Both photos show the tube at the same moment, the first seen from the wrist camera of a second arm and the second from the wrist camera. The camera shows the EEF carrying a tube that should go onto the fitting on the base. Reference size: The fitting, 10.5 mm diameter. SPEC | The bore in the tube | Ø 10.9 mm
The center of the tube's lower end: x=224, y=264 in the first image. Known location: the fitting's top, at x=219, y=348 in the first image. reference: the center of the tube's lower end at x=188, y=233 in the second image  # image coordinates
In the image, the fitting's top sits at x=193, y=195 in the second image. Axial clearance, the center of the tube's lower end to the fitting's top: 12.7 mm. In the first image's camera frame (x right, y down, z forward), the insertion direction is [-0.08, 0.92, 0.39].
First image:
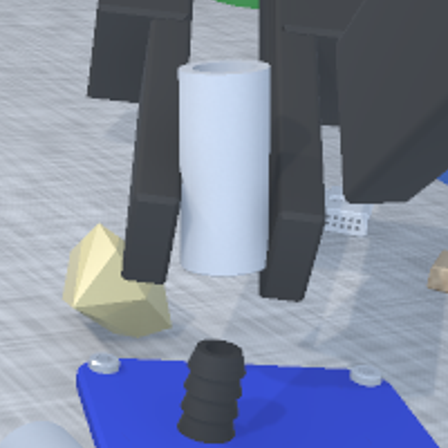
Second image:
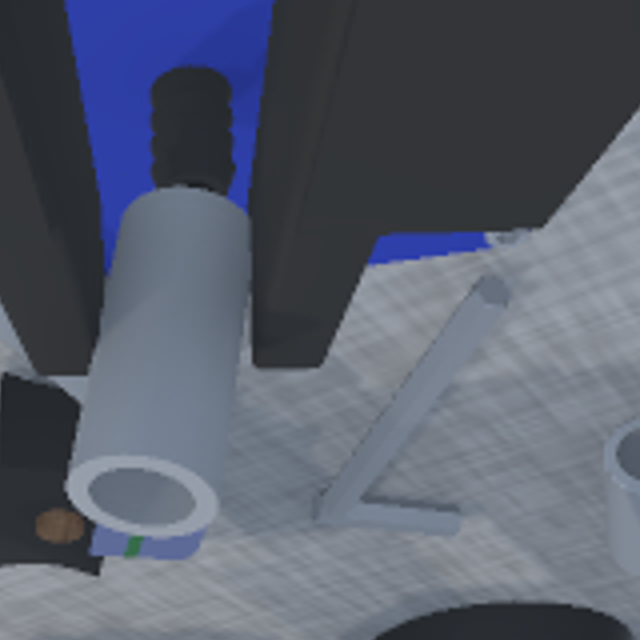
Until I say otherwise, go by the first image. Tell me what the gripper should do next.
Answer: Tilt the tube's rear end 9 deg right and 3 deg toward the camera, pivoting on its leading end. Shift the tube 1.7 mm right and 8.8 mm toward the camera. Then guide it straight on.
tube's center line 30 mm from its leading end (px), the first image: x=224, y=98
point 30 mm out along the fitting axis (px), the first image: x=246, y=188
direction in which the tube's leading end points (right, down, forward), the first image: [0.06, 0.95, 0.32]
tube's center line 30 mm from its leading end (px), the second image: x=149, y=453
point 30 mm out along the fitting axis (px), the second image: x=198, y=404
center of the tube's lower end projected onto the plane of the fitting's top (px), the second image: x=186, y=146
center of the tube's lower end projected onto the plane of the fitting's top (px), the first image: x=213, y=328
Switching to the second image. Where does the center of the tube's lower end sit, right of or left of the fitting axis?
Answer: left
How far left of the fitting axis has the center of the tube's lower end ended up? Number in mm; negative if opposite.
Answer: +0.7
